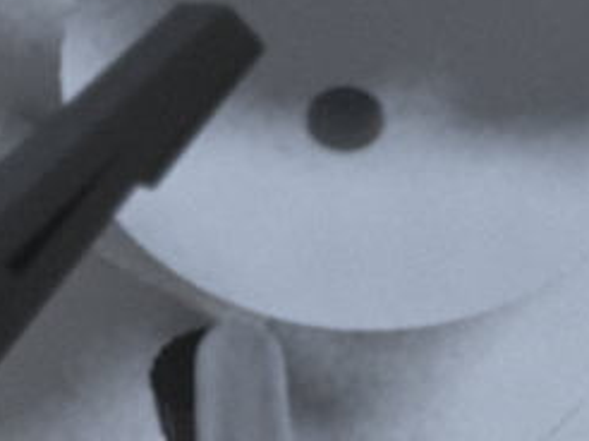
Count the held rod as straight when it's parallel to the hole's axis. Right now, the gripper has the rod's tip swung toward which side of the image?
Left
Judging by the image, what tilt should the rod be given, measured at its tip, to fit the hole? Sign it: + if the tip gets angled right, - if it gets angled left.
5°
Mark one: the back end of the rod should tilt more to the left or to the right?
left
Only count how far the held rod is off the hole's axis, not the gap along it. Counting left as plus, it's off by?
10 mm
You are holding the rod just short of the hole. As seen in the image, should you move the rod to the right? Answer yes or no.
Yes
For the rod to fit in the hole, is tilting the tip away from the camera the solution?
Yes
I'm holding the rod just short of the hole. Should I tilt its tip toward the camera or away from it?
Away from the camera.
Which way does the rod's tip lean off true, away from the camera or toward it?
Toward
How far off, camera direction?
1 mm too far from the camera.
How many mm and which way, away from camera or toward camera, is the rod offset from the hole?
1 mm away from the camera.
